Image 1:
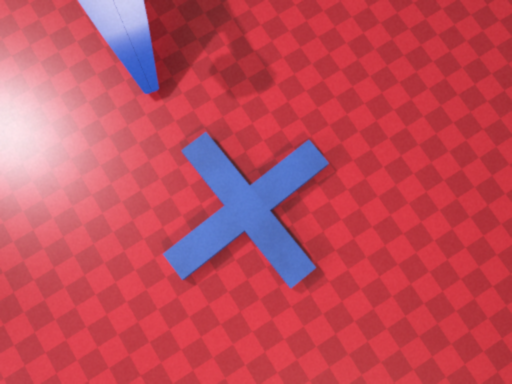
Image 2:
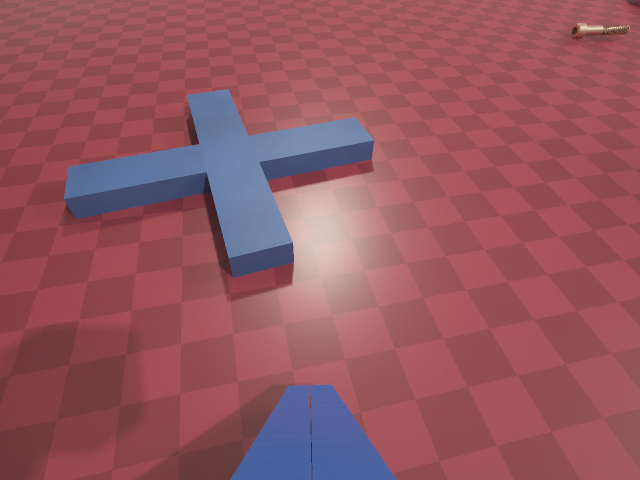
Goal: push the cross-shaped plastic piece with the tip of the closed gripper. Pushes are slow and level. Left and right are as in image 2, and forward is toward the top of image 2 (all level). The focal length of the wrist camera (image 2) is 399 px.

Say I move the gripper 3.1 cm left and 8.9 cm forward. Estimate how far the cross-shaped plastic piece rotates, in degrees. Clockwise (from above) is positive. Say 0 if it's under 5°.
0

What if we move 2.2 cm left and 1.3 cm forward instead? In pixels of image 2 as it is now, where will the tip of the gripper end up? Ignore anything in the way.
[244, 358]

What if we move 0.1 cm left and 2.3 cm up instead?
[307, 362]

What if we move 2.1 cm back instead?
[308, 472]

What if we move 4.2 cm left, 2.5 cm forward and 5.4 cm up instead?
[147, 213]
